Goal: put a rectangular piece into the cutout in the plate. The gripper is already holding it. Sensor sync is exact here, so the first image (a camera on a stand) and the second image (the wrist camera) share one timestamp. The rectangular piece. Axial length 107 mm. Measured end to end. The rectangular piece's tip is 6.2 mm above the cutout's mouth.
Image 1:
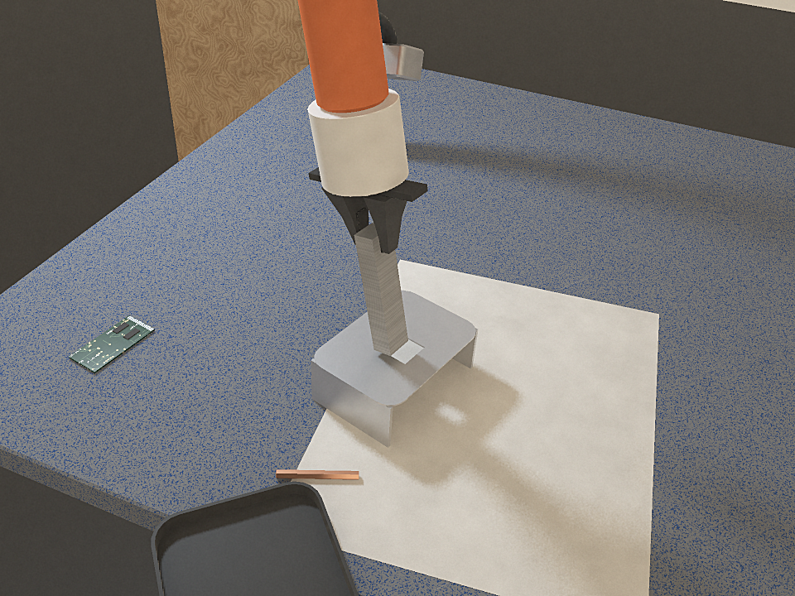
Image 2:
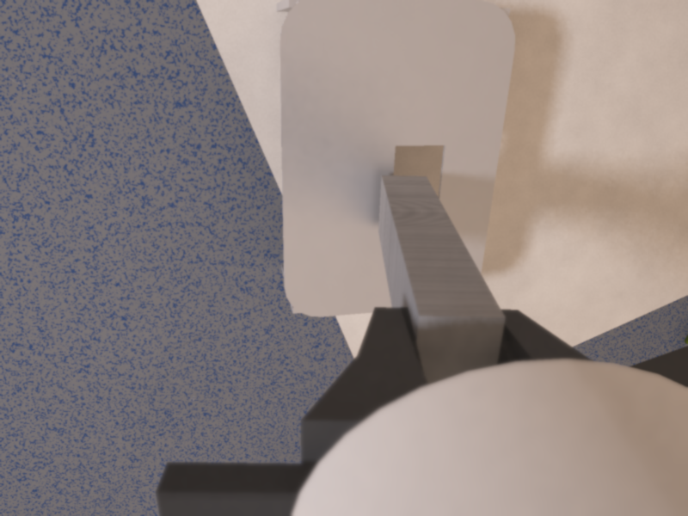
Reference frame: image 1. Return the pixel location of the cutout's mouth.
(405, 349)

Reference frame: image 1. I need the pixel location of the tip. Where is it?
(391, 345)

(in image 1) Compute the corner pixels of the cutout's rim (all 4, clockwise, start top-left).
(385, 352), (404, 336), (424, 347), (405, 364)

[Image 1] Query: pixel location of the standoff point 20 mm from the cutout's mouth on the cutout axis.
(406, 331)

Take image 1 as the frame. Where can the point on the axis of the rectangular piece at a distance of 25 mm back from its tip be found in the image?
(387, 320)

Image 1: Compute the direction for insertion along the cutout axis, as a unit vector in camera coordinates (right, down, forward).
[-0.05, 0.78, 0.63]

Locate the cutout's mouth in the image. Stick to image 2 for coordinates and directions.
(417, 178)

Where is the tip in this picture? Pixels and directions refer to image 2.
(401, 204)

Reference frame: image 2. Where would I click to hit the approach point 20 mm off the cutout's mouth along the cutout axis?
(435, 192)

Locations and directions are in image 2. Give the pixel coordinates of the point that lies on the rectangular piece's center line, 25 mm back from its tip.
(409, 227)

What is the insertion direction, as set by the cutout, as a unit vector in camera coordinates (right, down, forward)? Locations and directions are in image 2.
[-0.22, -0.40, 0.89]

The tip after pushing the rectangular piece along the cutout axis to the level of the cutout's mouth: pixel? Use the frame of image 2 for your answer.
(397, 200)

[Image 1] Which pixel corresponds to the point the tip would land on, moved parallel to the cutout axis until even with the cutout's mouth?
(390, 350)

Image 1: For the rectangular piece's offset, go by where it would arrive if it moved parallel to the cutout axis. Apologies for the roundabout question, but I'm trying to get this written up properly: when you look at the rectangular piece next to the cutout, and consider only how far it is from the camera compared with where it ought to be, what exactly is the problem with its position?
It's too close to the camera

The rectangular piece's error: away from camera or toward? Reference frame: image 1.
Toward the camera.

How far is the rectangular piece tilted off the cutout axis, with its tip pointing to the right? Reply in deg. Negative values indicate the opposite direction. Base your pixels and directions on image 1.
10

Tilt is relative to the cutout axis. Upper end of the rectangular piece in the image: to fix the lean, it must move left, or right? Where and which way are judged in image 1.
right

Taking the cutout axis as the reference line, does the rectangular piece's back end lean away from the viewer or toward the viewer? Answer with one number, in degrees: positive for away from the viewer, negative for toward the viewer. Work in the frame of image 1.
6

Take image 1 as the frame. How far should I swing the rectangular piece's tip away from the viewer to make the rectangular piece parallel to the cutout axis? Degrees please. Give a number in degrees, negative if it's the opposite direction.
6

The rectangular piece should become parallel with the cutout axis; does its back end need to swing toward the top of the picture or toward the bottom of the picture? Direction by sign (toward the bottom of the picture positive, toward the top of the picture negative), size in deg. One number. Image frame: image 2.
-1

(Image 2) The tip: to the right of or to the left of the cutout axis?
Left

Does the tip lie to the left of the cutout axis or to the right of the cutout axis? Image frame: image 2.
Left
